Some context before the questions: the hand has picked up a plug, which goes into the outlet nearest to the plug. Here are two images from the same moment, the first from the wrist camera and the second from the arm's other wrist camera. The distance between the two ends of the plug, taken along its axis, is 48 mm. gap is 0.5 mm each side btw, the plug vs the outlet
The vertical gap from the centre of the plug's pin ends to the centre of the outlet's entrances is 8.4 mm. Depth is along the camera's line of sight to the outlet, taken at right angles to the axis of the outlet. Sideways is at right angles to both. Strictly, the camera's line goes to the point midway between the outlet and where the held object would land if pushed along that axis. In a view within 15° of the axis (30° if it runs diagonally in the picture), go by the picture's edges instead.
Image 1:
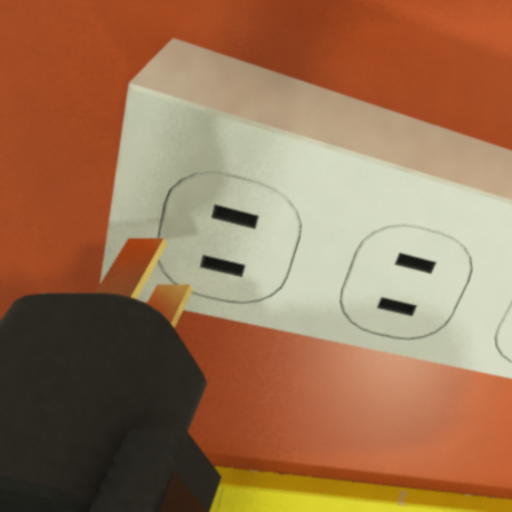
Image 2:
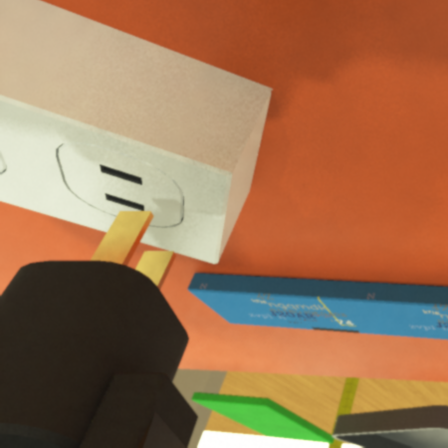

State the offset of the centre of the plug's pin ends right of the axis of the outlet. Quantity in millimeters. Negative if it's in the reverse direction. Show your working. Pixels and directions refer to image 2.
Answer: Tip at (149, 233), outlet at (123, 189)
Gap along the axis ≈ 8.4 mm
Pushed straight in, it lands at (167, 199)
Its miss has a component of 44.1 px right
Scale that way ≈ 5.16 px/mm
Offset = 44.1 / 5.16 = 8.5 mm
Answer: 8.5
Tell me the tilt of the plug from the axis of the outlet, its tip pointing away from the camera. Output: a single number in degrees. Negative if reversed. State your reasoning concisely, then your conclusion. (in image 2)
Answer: If it were straight, the plug would be seen about 69° from end-on
It's seen about 55° from end-on
Its back end leans 69 - 55 = 14° toward the camera, so its tip points away from the camera
Answer: 14
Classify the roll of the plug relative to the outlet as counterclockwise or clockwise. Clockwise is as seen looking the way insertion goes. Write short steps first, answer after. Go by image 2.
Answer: Across its tip, its midline runs from (134, 233) to (164, 233)
Matched to the outlet, that would run from (133, 228) to (165, 237)
So it's rolled about 25° counterclockwise
Answer: Counterclockwise
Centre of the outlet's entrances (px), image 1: (228, 242)
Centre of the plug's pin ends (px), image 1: (162, 263)
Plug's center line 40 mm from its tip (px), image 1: (46, 476)
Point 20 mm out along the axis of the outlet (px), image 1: (199, 309)
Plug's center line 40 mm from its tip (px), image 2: (49, 422)
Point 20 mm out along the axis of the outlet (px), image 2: (73, 272)
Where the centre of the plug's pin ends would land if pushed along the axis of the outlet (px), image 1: (177, 237)
